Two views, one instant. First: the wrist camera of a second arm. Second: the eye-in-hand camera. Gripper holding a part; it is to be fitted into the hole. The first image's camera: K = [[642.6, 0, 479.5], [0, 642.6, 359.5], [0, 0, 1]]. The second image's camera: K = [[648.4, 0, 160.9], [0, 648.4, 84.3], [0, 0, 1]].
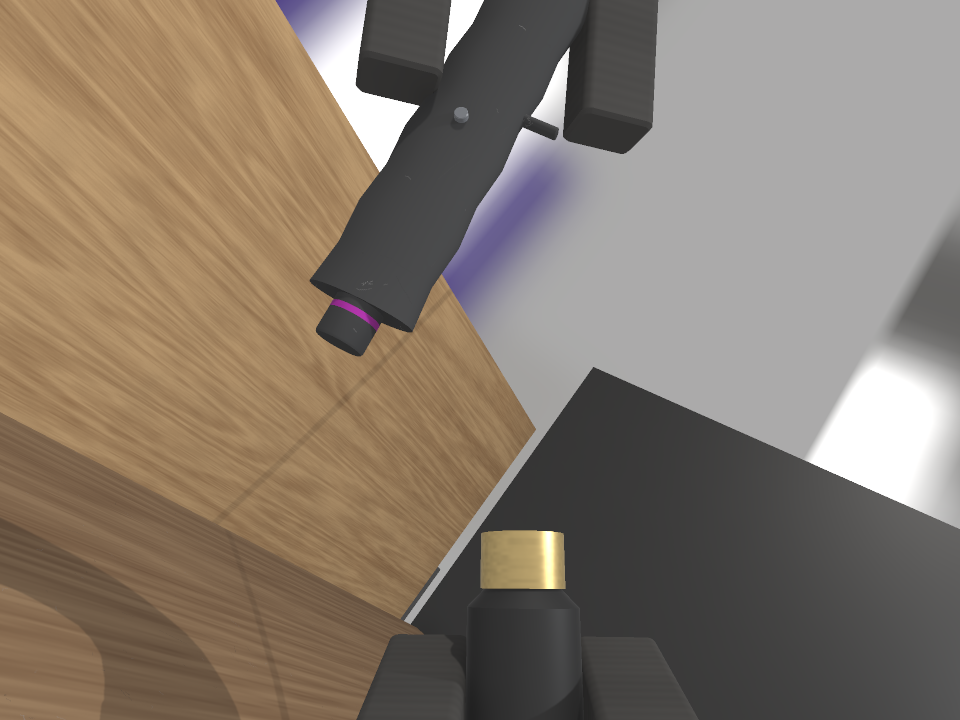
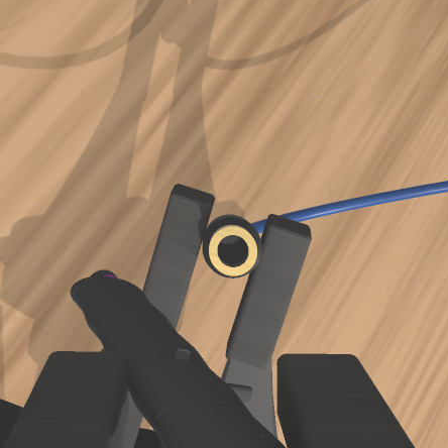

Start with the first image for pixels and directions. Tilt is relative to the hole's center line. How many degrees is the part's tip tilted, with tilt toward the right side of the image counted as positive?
-25.8°
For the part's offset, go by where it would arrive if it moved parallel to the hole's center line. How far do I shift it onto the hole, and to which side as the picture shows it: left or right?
22 mm to the right
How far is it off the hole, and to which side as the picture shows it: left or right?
22 mm to the left
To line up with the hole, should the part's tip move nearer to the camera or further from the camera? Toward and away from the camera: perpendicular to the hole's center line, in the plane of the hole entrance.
further
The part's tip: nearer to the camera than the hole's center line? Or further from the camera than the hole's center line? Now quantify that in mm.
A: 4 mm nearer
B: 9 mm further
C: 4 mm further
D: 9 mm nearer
D
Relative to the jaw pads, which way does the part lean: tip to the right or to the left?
left
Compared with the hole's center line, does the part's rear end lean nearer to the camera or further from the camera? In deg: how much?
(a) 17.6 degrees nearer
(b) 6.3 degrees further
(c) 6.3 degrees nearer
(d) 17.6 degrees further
c
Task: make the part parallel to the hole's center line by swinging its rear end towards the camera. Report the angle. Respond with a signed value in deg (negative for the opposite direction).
-6.3
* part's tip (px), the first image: [338, 343]
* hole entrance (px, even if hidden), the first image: [522, 533]
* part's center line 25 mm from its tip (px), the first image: [441, 168]
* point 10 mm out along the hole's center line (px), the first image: [521, 449]
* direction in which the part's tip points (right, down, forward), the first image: [-0.45, 0.86, -0.24]
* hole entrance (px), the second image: [233, 251]
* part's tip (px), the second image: [101, 286]
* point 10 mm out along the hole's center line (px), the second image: [234, 256]
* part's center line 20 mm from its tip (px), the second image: [136, 332]
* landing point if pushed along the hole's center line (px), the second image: [118, 271]
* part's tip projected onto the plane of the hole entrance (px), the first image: [322, 523]
